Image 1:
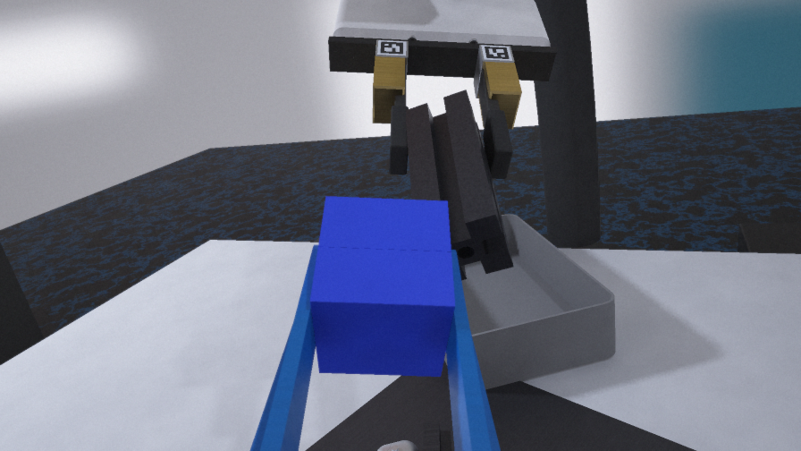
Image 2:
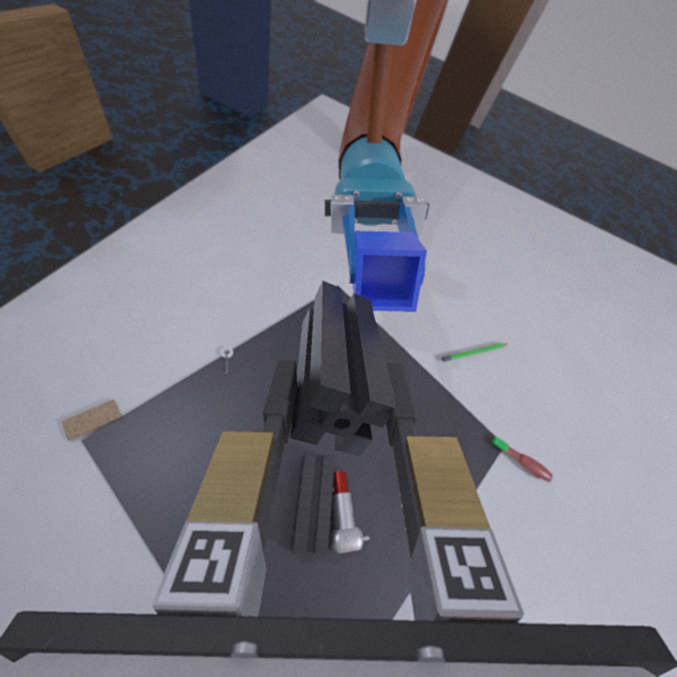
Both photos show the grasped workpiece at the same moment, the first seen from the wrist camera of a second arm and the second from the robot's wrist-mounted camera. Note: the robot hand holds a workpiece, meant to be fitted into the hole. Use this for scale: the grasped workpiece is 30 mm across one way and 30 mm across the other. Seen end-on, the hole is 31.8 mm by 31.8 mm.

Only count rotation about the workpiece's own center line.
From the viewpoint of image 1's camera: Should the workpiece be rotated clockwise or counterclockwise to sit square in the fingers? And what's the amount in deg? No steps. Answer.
clockwise, 23°

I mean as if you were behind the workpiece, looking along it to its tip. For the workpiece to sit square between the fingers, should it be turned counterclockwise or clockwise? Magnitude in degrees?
counterclockwise, 23°

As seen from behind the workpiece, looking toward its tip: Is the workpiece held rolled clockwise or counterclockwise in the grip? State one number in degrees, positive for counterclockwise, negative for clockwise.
-23

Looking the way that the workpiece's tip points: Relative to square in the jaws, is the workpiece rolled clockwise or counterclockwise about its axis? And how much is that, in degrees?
clockwise, 23°

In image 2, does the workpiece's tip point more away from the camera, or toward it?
away
